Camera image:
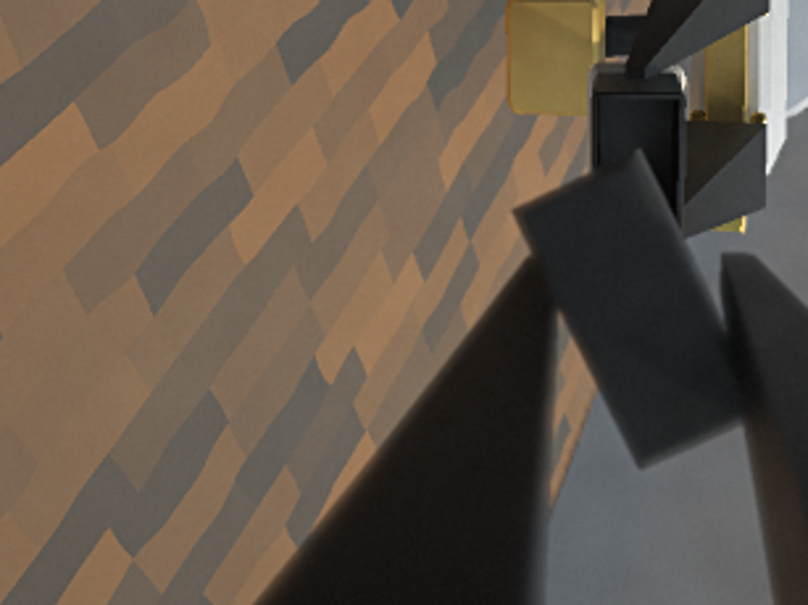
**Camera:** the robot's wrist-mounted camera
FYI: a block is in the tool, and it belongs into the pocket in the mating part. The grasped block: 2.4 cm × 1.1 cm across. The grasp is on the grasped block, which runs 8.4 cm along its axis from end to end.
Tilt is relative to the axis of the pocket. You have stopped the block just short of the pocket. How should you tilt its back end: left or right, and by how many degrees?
Right, 2°
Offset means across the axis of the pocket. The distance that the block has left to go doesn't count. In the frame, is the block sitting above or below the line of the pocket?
Below
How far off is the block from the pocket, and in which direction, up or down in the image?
2.1 mm down
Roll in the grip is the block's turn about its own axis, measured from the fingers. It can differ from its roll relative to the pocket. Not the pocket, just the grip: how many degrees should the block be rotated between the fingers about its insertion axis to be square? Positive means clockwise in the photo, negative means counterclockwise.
26°
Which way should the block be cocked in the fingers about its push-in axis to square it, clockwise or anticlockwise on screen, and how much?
clockwise, 26°
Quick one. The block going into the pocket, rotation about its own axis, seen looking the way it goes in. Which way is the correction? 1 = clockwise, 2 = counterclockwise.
1
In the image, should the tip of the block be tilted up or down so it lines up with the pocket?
up
